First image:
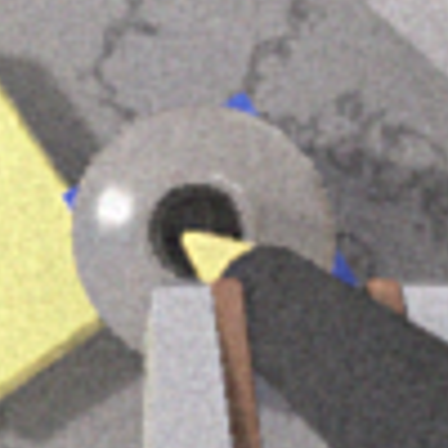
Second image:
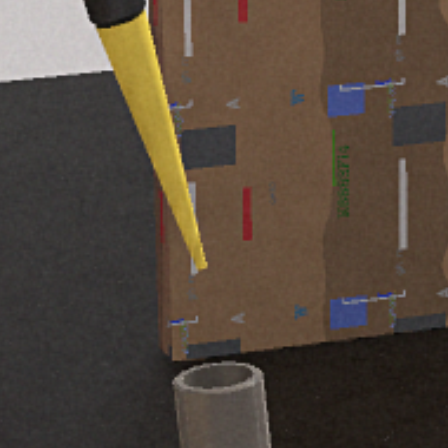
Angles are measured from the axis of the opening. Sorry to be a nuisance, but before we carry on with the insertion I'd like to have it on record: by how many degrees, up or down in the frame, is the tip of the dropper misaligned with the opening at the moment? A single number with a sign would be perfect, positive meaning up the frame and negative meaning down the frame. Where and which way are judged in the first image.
+7°
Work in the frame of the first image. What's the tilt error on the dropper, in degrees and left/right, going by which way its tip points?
9° left
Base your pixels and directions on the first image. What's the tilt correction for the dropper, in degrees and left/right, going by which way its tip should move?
9° right
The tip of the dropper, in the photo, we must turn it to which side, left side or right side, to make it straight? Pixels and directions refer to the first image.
right
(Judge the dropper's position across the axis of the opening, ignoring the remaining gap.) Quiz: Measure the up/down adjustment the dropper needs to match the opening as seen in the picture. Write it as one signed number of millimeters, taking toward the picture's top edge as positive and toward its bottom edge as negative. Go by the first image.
+1 mm
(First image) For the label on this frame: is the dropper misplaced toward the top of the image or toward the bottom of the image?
Bottom
